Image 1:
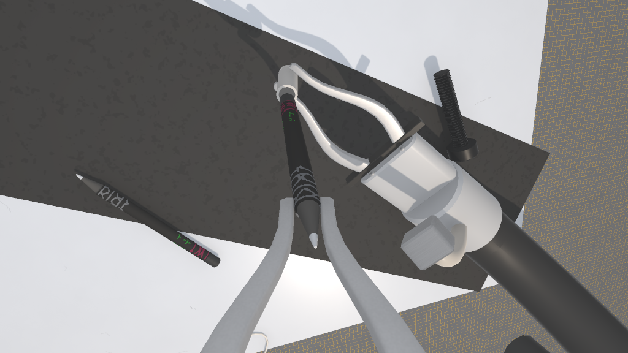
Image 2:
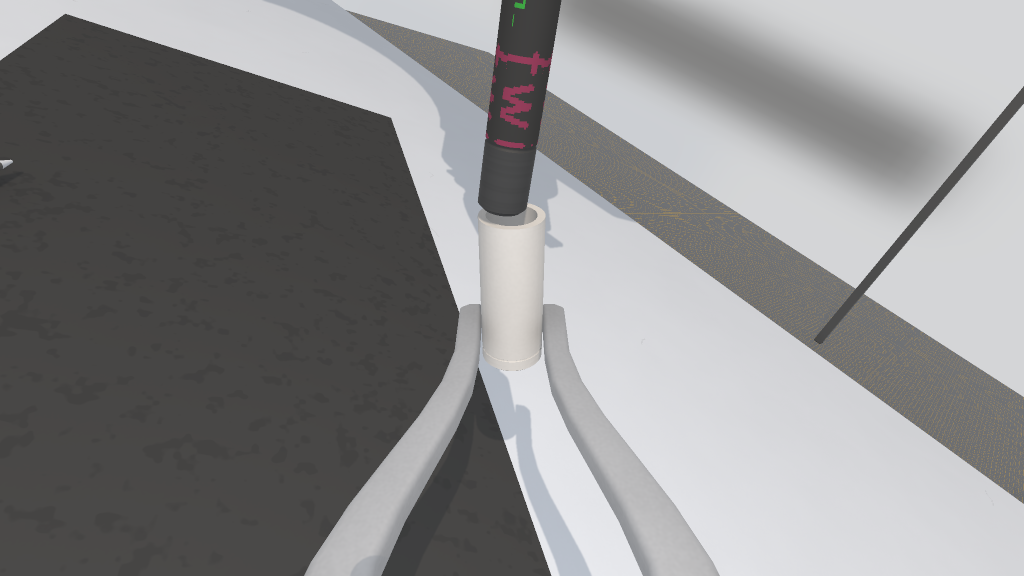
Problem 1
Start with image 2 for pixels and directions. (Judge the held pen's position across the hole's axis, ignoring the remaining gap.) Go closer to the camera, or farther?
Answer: Farther.
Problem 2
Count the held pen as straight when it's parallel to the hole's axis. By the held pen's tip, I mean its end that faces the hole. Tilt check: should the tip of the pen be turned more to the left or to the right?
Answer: right
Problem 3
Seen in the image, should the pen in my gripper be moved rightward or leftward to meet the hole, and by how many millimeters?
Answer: Rightward, 2.1 mm
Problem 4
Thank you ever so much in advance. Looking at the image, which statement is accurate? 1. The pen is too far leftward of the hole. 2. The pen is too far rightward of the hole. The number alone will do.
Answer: 1
